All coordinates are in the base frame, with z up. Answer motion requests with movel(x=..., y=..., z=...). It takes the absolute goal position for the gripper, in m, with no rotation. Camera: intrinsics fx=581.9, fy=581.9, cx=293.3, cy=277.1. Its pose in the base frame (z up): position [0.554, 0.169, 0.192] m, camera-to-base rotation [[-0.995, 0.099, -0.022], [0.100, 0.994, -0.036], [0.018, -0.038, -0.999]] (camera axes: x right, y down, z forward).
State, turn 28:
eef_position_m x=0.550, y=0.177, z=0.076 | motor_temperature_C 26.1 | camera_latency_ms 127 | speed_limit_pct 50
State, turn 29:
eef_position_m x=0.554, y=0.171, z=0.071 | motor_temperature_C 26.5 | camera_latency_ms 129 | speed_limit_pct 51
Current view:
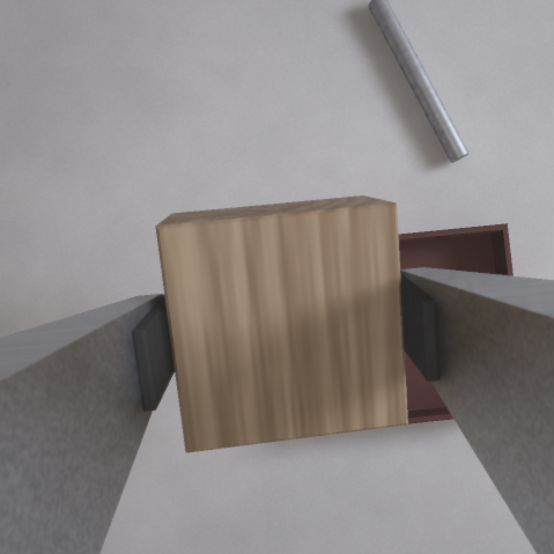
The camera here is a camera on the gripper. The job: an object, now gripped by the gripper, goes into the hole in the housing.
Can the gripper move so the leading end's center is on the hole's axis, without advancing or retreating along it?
movel(x=0.513, y=0.184, z=0.071)

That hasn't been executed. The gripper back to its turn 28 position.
movel(x=0.550, y=0.177, z=0.076)
